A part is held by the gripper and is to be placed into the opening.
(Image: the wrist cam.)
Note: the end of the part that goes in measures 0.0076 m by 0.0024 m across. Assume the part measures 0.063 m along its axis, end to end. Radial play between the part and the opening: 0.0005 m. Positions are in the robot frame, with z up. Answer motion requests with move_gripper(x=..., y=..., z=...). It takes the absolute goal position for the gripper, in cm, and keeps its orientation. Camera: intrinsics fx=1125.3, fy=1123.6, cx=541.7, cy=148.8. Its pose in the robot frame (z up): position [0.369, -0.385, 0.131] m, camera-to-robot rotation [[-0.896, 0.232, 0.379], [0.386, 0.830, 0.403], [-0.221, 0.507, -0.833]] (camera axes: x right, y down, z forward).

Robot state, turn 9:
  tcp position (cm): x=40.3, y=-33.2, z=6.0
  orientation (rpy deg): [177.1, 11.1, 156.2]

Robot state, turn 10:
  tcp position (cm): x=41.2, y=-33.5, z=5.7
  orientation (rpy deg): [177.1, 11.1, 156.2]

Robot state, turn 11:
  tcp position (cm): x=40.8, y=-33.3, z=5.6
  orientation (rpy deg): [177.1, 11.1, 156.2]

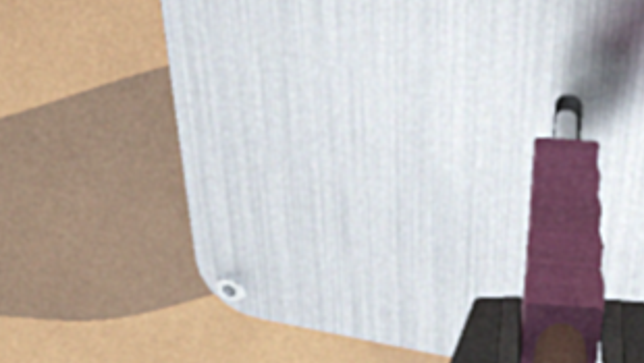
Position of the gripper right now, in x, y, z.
x=40.8, y=-33.3, z=5.6
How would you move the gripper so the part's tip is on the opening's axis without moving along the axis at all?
move_gripper(x=40.8, y=-33.3, z=5.6)
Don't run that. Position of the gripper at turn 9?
x=40.3, y=-33.2, z=6.0
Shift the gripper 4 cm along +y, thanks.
move_gripper(x=40.8, y=-29.3, z=5.6)
